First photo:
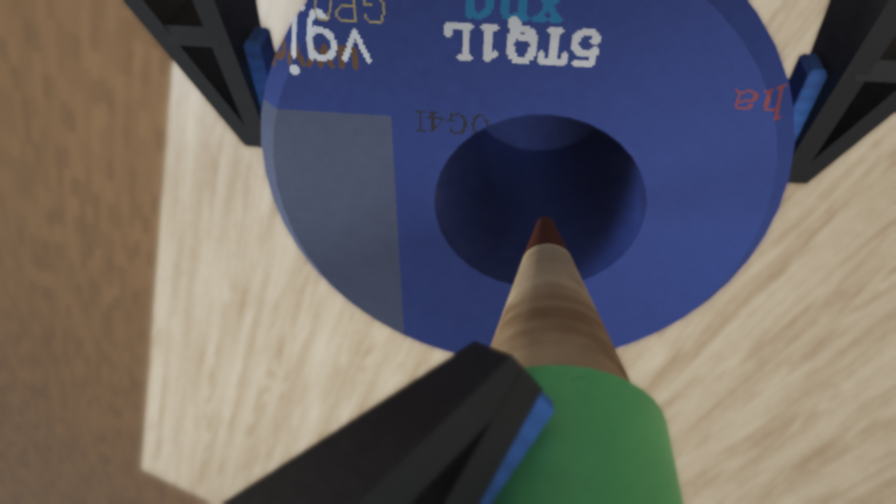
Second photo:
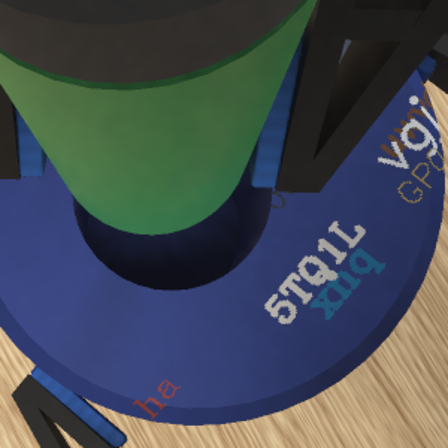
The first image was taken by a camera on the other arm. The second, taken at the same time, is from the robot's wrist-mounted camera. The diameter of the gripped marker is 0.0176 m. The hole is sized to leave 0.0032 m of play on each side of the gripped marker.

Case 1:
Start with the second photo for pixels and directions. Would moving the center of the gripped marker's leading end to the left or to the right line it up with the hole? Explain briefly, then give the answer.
Leading end at (156, 190), hole at (171, 191)
Gap along the axis ≈ 0.2 mm
Pushed straight in, it lands at (156, 190)
Its miss has a component of 15.0 px to the left
Scale that way ≈ 8.3 px/mm
Offset = 15.0 / 8.3 = 1.8 mm
Answer: right
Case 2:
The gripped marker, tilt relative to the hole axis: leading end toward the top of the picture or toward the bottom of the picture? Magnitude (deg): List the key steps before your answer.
Leading end at (156, 190)
50 mm back along its center line: (145, 69)
If it were straight, that would be at (172, 59)
The difference has a component of 9.7 px toward the bottom of the picture
At about 14.51 px/mm, that's 9.7 / 14.51 = 0.7 mm
Its back end leans asin(0.7 / 50) = 1° that way, so its leading end points toward the top of the picture
Answer: up, 1 degree
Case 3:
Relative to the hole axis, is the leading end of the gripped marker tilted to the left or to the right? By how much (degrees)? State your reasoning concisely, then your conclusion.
Leading end at (156, 190)
50 mm back along its center line: (145, 69)
If it were straight, that would be at (172, 59)
The difference has a component of 26.4 px to the left
At about 14.78 px/mm, that's 26.4 / 14.78 = 1.8 mm
Its back end leans asin(1.8 / 50) = 2° that way, so its leading end points to the right
Answer: right, 2 degrees
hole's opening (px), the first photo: (537, 210)
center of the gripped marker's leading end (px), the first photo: (545, 222)
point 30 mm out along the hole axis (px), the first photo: (532, 429)
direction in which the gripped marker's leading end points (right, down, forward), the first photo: [0.09, -0.64, 0.76]
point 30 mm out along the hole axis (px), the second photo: (184, 132)
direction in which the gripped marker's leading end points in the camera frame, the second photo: [0.12, 0.03, 0.99]
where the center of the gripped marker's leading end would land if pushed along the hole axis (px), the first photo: (545, 221)
